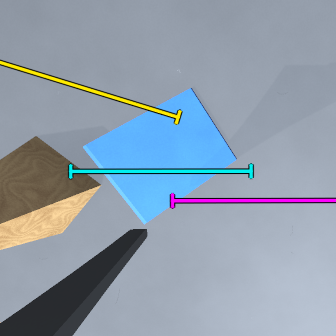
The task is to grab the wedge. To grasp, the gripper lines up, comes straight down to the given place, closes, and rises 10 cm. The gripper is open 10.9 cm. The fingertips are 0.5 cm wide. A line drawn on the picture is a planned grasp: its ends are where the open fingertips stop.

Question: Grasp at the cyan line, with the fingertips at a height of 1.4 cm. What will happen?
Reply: It slips out of the fingers as they lift.
